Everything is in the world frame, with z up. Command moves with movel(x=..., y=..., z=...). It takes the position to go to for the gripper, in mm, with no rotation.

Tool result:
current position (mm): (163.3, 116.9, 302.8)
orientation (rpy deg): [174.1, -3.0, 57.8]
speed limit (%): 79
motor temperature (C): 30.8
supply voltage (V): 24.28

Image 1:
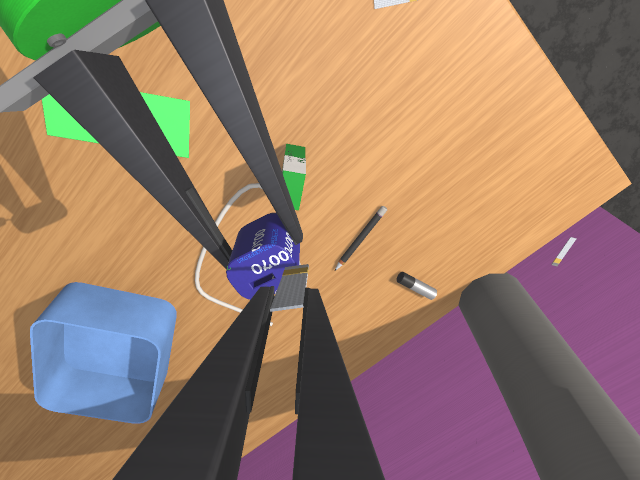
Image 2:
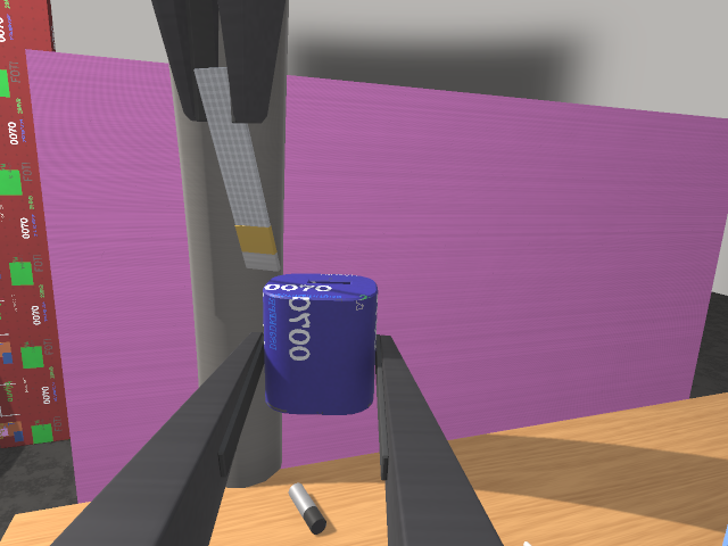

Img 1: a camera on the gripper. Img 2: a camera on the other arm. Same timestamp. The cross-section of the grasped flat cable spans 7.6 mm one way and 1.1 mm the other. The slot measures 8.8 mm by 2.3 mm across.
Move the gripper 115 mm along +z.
movel(x=163.3, y=116.9, z=417.8)

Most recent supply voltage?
24.28 V
